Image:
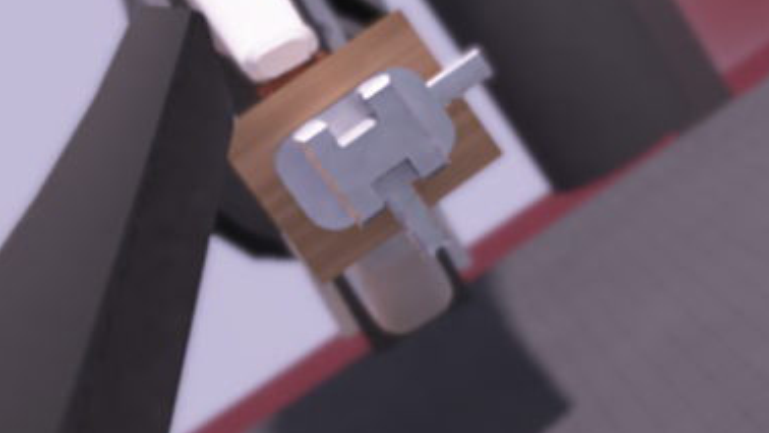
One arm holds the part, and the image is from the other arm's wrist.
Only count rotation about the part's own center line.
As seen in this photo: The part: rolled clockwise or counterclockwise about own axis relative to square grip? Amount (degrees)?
6° counterclockwise
